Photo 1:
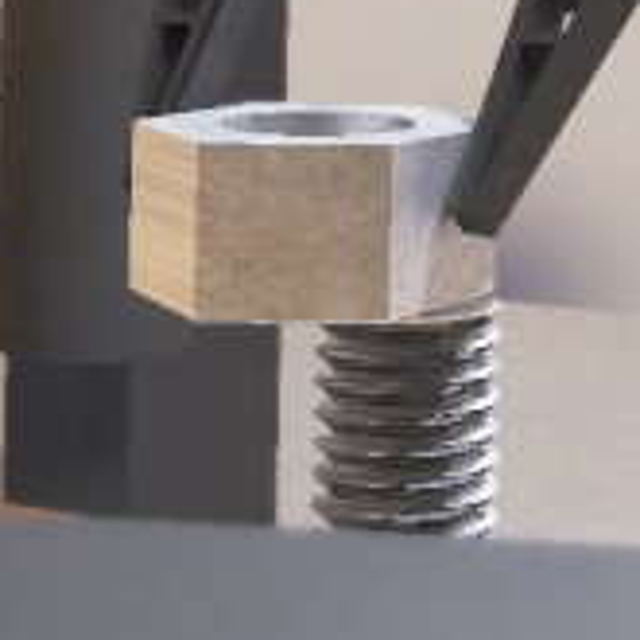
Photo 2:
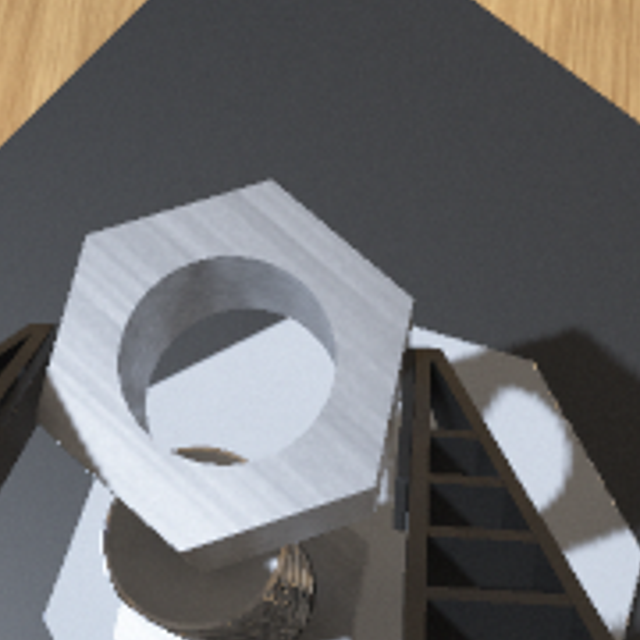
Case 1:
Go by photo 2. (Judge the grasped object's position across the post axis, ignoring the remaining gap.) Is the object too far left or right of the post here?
right

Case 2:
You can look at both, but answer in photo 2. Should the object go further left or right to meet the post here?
left

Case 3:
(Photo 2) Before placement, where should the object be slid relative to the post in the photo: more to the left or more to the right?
It should be slid more to the left.

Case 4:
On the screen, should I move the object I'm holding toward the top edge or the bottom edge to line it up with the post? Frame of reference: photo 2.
bottom

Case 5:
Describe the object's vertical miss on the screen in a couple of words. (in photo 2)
Too far up
